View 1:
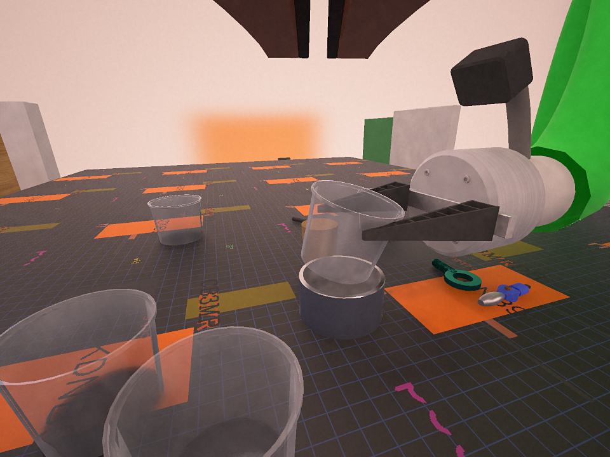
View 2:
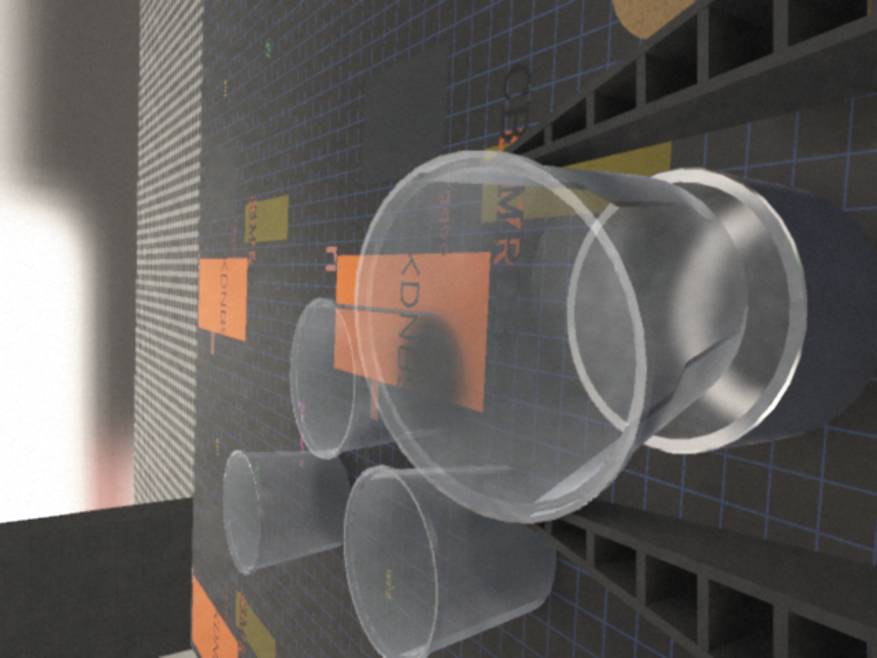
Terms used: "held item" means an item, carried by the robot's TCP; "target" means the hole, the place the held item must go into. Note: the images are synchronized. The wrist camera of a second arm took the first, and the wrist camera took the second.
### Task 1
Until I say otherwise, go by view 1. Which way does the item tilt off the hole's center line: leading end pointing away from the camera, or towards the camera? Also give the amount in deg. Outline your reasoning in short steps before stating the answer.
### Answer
If it were straight, the item would be seen about 64° from end-on
It's seen about 61° from end-on
Its back end leans 64 - 61 = 3° towards the camera, so its leading end points away from the camera
=> away, 3°

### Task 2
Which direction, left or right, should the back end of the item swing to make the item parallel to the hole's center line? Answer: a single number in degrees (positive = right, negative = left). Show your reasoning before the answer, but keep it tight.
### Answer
Leading end at (335, 261)
30 mm back along its center line: (348, 223)
If it were straight, that would be at (336, 220)
The difference has a component of 12.4 px right
At about 1.55 px/mm, that's 12.4 / 1.55 = 8.0 mm
Its back end leans asin(8.0 / 30) = 15° that way, so its leading end points left
=> -15

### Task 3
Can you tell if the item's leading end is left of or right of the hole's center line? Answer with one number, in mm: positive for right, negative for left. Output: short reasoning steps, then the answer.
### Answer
Leading end at (335, 261), hole at (341, 273)
Gap along the axis ≈ 8.7 mm
Pushed straight in, it lands at (335, 272)
Its miss has a component of 6.0 px left
Scale that way ≈ 1.44 px/mm
Offset = 6.0 / 1.44 = 4.2 mm
=> -4.2

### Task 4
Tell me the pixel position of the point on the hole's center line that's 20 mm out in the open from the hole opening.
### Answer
(342, 247)

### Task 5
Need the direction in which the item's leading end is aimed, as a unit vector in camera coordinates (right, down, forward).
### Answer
[-0.24, 0.88, 0.42]

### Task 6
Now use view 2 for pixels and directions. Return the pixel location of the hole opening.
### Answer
(665, 311)

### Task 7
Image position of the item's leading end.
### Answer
(625, 296)

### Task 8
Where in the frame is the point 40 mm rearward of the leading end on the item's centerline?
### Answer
(505, 333)

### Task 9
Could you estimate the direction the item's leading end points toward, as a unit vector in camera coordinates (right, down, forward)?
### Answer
[0.69, -0.18, 0.70]

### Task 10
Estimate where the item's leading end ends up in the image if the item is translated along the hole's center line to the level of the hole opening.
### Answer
(653, 297)

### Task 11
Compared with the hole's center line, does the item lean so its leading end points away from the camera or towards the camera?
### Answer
away

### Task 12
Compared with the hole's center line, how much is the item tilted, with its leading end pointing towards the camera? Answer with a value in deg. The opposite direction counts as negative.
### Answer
-12

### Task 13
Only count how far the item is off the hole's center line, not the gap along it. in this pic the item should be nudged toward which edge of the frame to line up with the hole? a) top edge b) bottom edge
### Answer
b

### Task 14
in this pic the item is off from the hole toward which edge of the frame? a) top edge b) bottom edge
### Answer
a
